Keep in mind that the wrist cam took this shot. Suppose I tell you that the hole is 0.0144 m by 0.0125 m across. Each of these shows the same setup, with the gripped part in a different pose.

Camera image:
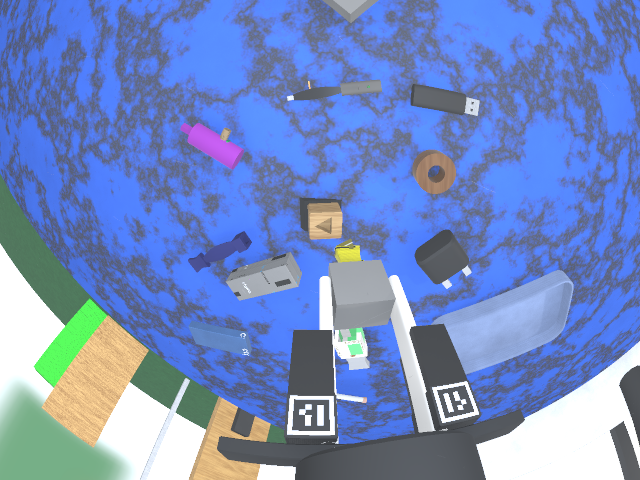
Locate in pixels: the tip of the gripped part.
[345, 245]

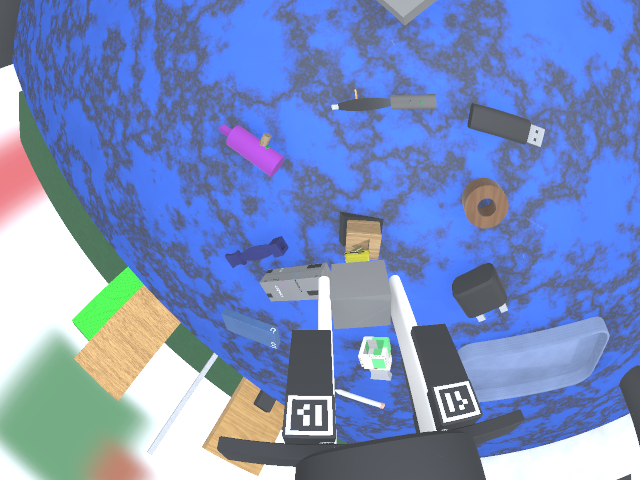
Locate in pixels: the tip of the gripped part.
[356, 251]

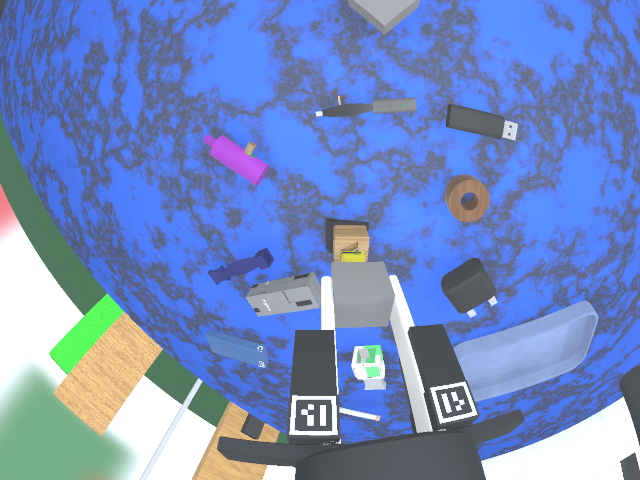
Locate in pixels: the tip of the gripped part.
[351, 252]

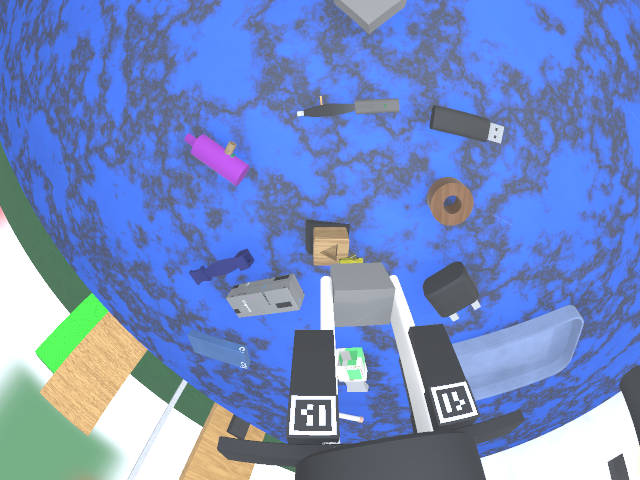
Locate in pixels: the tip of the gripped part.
[349, 260]

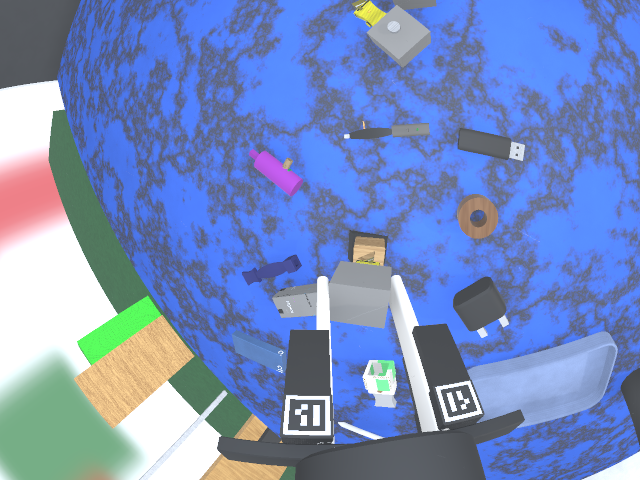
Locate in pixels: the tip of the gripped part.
[368, 263]

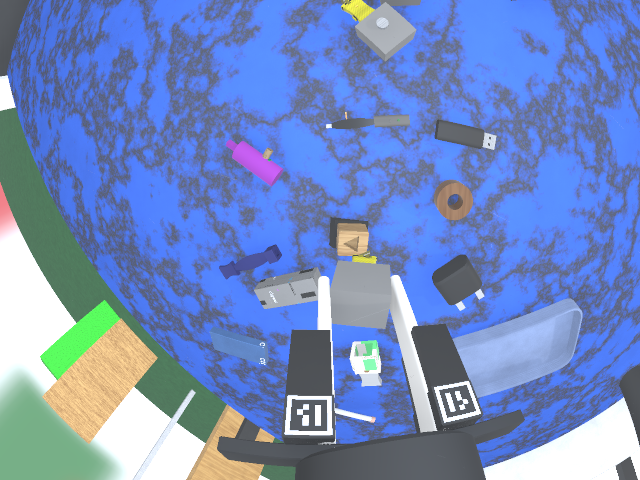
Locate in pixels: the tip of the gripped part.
[364, 256]

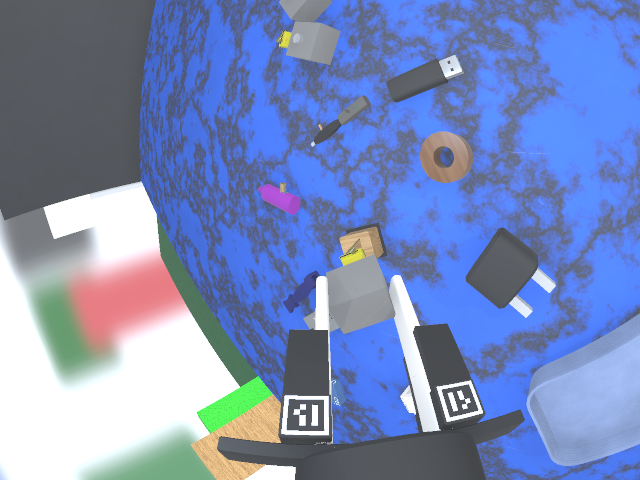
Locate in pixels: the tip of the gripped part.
[352, 252]

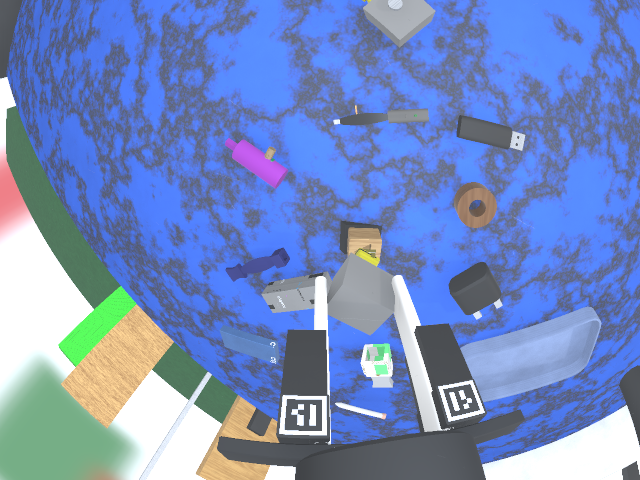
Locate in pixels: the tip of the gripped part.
[367, 253]
